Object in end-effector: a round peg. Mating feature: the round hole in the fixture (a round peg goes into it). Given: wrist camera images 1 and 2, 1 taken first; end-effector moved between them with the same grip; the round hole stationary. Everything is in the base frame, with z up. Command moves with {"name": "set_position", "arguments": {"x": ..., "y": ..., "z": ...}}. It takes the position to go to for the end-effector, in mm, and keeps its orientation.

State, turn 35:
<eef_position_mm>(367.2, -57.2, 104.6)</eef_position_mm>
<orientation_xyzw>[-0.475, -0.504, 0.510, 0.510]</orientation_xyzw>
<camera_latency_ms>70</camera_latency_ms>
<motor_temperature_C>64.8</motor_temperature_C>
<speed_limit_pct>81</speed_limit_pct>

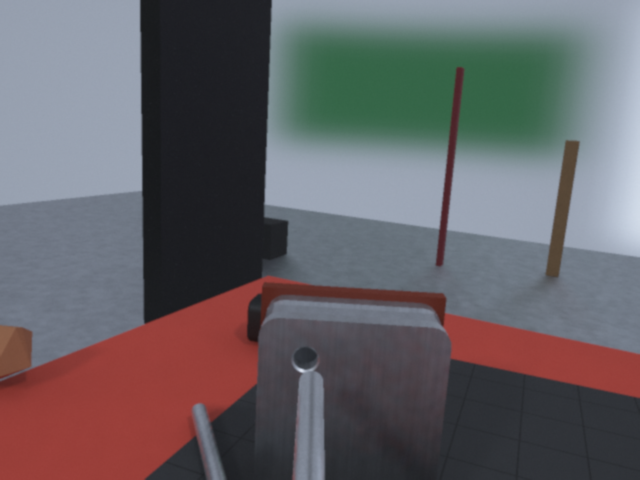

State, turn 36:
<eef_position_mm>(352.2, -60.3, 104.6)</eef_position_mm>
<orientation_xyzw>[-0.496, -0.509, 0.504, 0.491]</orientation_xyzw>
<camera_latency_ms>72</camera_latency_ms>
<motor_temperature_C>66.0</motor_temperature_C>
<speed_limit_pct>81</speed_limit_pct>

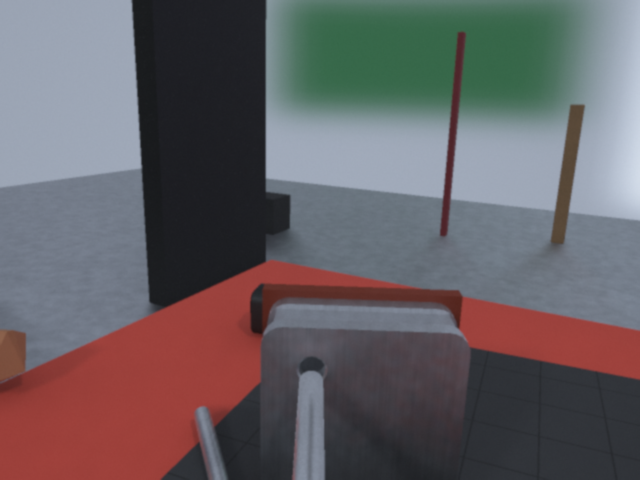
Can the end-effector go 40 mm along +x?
{"name": "set_position", "arguments": {"x": 392.2, "y": -60.3, "z": 104.6}}
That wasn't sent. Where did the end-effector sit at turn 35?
(367.2, -57.2, 104.6)
